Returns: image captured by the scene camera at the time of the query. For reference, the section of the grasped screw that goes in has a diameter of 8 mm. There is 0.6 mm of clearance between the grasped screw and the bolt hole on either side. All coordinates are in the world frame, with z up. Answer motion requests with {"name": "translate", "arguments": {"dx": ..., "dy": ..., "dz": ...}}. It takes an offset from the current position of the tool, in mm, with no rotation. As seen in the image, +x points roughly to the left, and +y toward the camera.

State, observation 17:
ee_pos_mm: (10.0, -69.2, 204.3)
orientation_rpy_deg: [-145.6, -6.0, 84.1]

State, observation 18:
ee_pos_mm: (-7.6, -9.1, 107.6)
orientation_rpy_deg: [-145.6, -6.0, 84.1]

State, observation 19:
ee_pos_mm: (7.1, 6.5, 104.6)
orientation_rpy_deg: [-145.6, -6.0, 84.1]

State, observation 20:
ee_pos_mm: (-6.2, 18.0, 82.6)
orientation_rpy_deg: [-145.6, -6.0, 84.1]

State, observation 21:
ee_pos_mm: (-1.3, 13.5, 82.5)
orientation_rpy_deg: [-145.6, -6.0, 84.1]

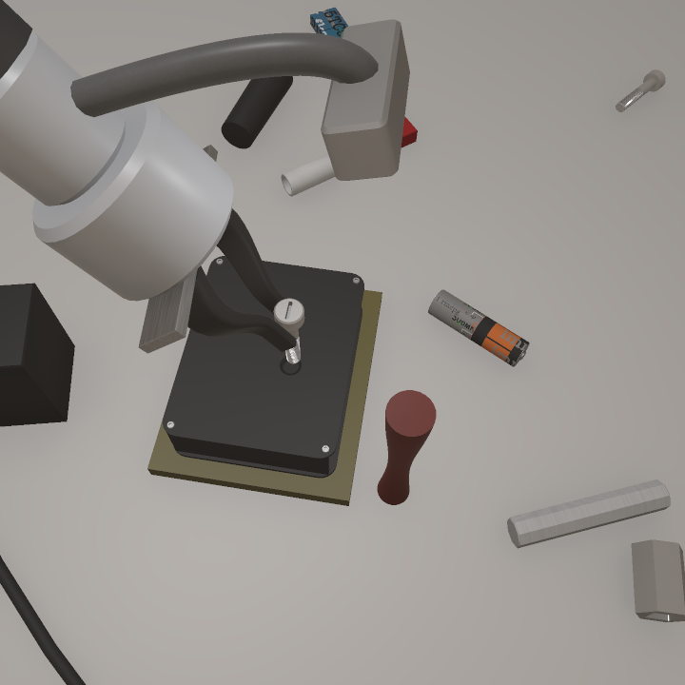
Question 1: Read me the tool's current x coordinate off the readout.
-1.3 mm
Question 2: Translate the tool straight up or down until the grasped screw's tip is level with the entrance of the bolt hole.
{"name": "translate", "arguments": {"dx": 0.0, "dy": 0.0, "dz": -9.1}}
